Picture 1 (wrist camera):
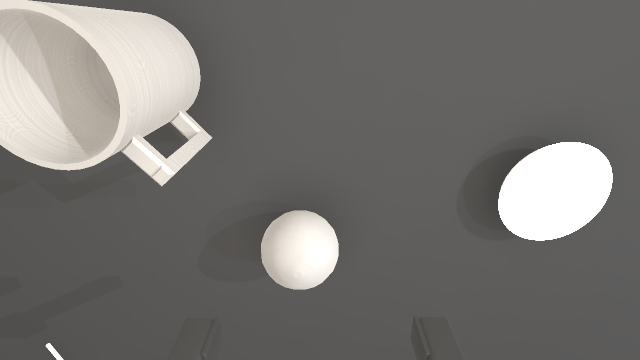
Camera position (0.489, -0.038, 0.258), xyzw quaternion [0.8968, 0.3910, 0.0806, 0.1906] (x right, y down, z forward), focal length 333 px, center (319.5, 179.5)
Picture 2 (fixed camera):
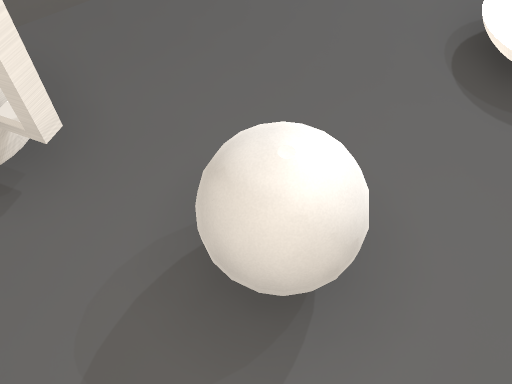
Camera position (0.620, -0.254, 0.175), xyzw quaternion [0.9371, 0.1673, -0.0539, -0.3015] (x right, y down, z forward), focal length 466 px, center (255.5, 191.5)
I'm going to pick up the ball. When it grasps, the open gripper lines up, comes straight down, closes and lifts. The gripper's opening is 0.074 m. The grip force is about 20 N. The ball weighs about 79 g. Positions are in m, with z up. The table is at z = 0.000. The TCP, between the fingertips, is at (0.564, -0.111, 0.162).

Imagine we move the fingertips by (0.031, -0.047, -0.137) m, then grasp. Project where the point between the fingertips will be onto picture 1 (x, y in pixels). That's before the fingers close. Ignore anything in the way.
(303, 242)

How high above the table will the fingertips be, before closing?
0.026 m

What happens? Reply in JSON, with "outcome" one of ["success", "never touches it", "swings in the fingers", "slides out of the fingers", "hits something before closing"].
{"outcome": "success"}
